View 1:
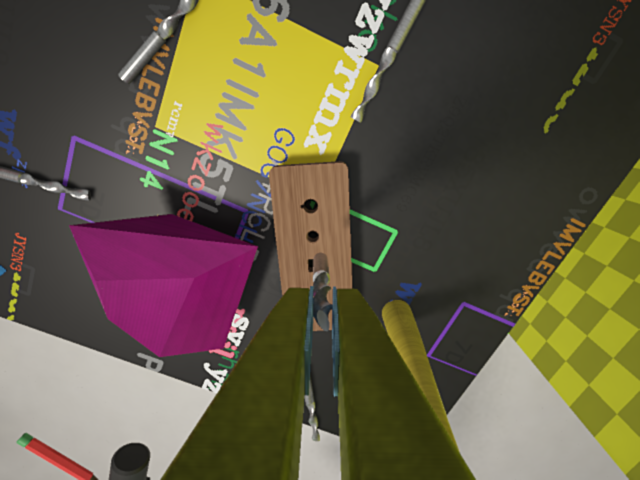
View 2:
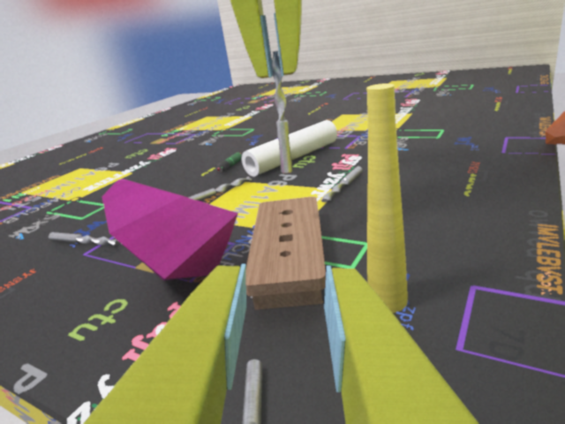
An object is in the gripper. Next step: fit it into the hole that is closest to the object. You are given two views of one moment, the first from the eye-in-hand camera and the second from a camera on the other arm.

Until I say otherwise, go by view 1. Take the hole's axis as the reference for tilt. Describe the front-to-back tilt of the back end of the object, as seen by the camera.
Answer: Leaning toward the camera
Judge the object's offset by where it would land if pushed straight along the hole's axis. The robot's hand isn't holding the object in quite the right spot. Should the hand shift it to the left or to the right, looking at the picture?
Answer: It should shift it to the left.
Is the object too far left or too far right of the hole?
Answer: right
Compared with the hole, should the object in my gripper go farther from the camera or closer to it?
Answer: It should go farther from the camera.
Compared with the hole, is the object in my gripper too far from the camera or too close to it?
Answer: It's too close to the camera.
